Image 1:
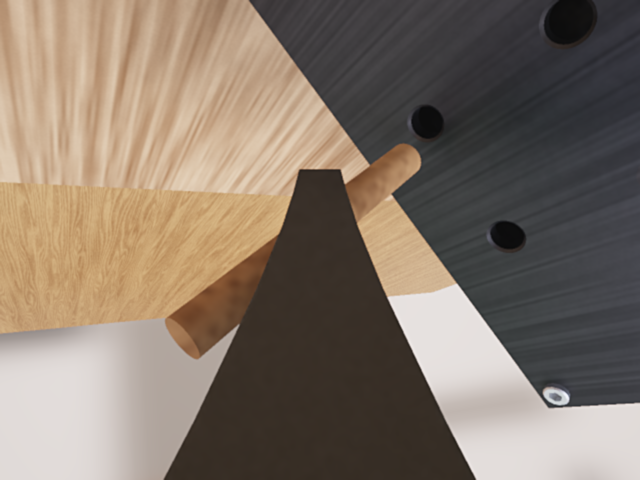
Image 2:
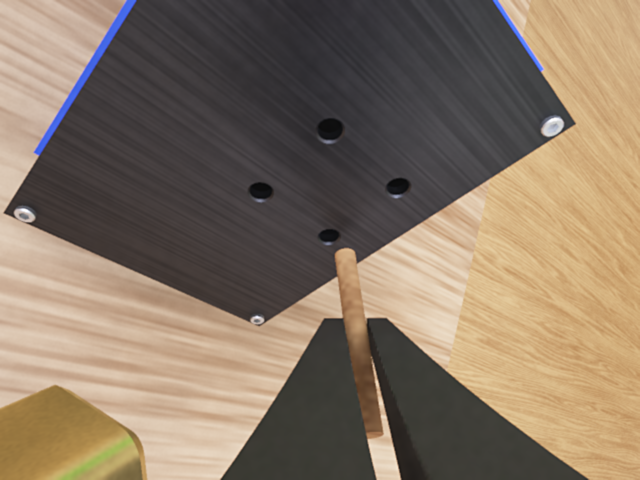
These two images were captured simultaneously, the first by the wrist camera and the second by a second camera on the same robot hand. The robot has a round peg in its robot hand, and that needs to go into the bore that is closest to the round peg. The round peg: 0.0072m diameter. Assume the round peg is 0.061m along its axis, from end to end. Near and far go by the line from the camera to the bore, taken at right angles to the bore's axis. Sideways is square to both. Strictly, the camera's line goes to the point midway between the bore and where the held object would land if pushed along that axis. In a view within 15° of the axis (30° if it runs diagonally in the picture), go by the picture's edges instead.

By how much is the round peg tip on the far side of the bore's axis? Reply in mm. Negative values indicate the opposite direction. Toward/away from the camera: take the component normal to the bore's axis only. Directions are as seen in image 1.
4
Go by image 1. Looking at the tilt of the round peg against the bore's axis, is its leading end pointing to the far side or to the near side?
near side
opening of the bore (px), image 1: (425, 123)
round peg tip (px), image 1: (405, 159)
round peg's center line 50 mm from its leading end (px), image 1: (239, 292)
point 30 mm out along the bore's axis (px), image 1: (358, 179)
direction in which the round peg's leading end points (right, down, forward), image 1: [0.62, -0.51, 0.59]
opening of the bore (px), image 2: (329, 237)
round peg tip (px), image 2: (345, 254)
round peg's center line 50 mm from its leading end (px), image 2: (365, 395)
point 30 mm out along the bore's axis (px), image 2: (334, 305)
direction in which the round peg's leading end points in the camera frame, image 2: [-0.08, -0.79, 0.61]
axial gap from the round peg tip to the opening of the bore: 9 mm
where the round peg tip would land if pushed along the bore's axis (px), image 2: (343, 237)
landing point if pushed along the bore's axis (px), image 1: (421, 144)
